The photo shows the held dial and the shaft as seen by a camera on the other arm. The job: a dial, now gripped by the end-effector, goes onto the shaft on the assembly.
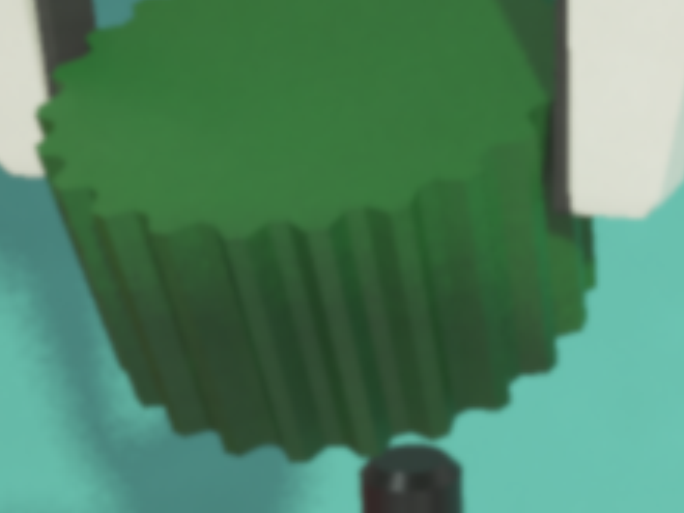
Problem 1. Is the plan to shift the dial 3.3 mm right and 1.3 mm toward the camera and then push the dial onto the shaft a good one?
Not yet. Swing the dial's tail end 7° right and 20° away from the camera, pivoting on its leading end. Then make that move, and slide it straight on.
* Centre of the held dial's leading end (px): (353, 294)
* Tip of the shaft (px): (410, 457)
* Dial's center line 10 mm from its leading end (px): (325, 165)
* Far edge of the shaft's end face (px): (408, 443)
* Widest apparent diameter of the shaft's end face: 78 px
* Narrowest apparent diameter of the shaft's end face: 30 px
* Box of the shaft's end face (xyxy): [371, 443, 448, 473]
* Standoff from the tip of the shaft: 11.7 mm
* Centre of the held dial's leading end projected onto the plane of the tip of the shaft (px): (364, 453)
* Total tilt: 21°
